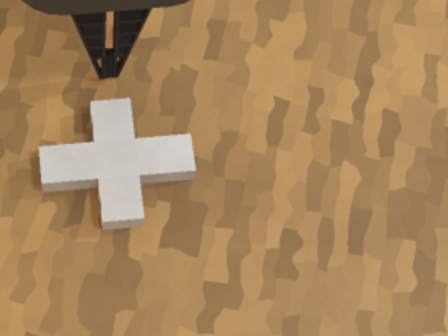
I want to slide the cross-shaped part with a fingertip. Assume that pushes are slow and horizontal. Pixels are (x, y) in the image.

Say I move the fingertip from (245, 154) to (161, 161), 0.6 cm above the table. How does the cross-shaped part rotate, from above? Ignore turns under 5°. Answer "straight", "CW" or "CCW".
straight
